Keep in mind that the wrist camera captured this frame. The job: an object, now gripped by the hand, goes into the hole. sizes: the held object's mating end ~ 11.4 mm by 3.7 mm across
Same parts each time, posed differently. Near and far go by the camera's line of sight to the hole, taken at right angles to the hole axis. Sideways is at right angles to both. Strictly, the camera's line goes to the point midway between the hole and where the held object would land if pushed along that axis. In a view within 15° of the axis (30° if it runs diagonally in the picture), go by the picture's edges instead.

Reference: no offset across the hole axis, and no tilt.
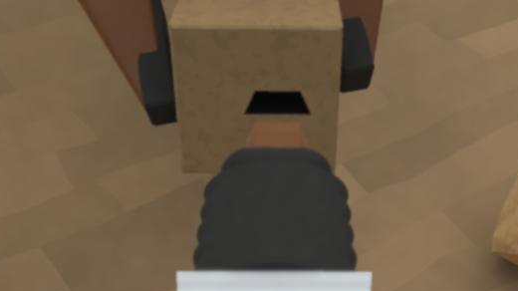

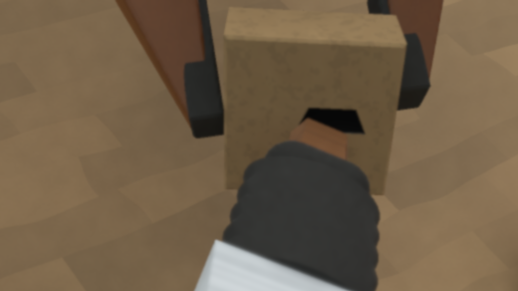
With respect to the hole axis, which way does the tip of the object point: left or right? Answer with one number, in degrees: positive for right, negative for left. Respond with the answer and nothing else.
7
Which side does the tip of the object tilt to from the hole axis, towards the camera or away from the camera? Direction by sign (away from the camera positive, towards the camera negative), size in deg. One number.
1

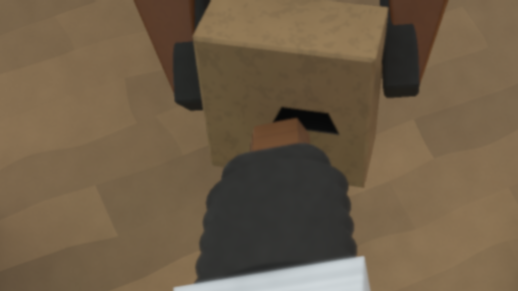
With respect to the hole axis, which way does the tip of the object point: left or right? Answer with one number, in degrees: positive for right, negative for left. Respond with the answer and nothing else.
-9
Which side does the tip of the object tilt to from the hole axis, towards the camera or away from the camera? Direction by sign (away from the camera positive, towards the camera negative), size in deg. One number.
18

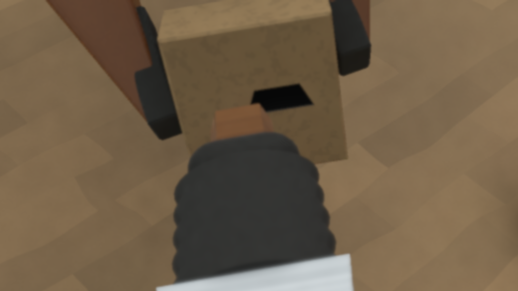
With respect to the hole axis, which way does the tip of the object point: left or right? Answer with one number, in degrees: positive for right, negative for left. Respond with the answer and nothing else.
-3
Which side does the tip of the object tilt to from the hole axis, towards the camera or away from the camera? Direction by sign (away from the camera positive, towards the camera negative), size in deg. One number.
-2

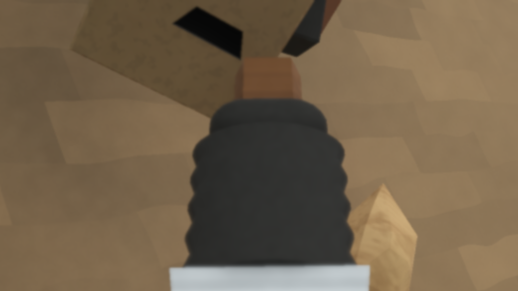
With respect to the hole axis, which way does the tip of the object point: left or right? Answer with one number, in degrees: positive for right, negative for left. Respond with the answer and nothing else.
-1
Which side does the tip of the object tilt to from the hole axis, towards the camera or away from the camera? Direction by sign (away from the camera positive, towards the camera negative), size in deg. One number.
-7

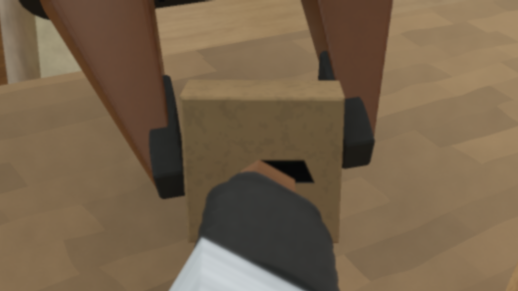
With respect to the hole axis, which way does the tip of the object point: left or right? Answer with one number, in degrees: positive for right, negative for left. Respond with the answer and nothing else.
0
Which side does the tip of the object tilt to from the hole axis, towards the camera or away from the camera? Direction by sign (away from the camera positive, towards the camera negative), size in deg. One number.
-2

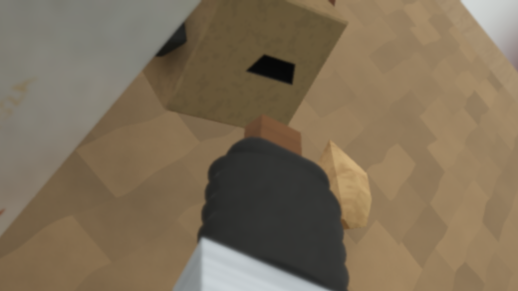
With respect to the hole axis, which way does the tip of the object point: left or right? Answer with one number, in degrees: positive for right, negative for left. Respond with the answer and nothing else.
15
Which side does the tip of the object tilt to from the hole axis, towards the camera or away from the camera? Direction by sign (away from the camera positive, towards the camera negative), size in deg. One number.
24

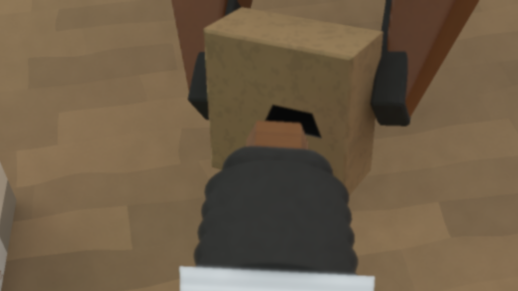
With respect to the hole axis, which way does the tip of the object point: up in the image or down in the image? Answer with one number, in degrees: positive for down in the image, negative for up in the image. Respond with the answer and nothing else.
-20
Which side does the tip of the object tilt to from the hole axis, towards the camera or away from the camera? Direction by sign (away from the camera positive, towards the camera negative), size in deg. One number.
19
